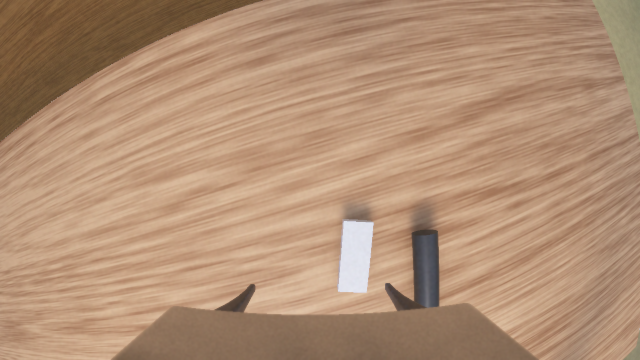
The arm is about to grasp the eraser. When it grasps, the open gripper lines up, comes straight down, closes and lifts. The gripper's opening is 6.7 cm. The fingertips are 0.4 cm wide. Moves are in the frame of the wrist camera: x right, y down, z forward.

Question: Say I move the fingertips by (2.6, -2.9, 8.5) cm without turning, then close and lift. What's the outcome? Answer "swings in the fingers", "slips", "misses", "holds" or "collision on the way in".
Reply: misses
